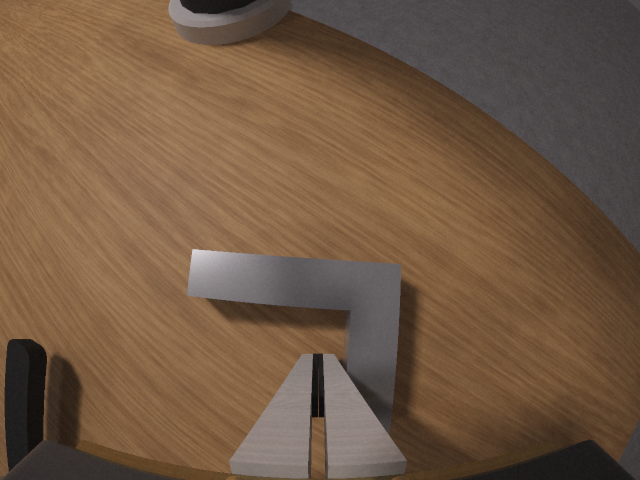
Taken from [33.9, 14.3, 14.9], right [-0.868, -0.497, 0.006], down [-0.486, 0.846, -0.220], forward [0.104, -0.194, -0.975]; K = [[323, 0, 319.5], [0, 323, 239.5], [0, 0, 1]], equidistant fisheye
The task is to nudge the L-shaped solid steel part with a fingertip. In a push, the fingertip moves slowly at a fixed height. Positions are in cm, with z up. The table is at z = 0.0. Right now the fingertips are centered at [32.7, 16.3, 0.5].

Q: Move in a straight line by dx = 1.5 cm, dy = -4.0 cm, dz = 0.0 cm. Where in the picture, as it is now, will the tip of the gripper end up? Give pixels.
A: [332, 269]

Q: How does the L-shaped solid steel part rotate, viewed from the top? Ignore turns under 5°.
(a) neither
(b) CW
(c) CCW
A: a
